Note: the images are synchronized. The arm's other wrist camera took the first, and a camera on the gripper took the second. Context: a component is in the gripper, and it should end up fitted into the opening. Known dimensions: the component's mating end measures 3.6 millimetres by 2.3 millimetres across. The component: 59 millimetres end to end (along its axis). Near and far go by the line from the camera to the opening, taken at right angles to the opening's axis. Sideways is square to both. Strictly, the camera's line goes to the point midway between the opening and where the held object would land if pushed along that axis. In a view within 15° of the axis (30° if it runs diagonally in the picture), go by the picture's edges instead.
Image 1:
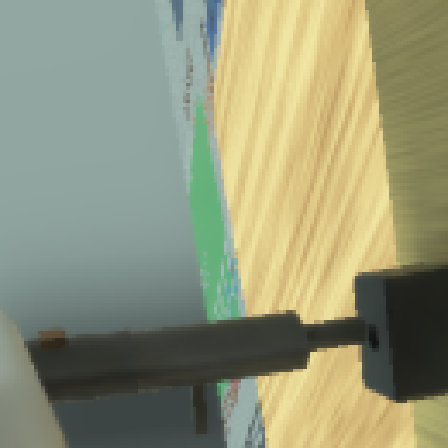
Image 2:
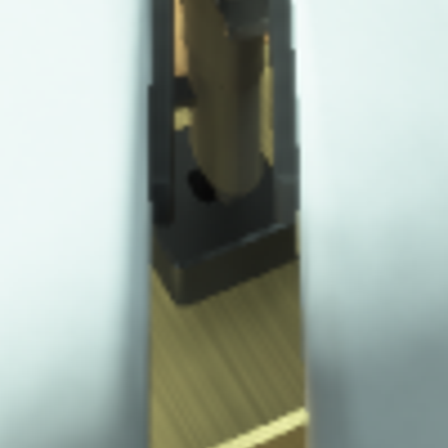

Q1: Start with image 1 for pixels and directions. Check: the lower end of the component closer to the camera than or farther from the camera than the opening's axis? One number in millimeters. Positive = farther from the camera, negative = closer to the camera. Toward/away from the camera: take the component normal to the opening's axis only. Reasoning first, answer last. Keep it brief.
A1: Image 1: leading end at [363, 328], opening at [373, 337]
Image 2: leading end at [227, 187], opening at [205, 184]
Let g be the gap along the axis, d the offset away from image 1's camera, and s the offset downward in image 1
s ≈ -1.0 mm
In image 1 it looks 0.8 mm out along the axis: 0.97 g + 0.23 d = 0.8
In image 2 it looks -0.3 mm out along the axis: 0.54 g + 0.72 d - 0.44 s = -0.3
Solving: g = 1.3 mm, d = -2.0 mm
Answer: -2.0
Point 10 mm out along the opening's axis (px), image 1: [268, 353]
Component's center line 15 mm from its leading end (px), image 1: [203, 353]
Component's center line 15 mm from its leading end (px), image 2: [224, 87]
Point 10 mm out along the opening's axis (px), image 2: [203, 120]
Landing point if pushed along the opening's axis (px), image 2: [227, 195]
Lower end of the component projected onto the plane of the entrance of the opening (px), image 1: [376, 326]
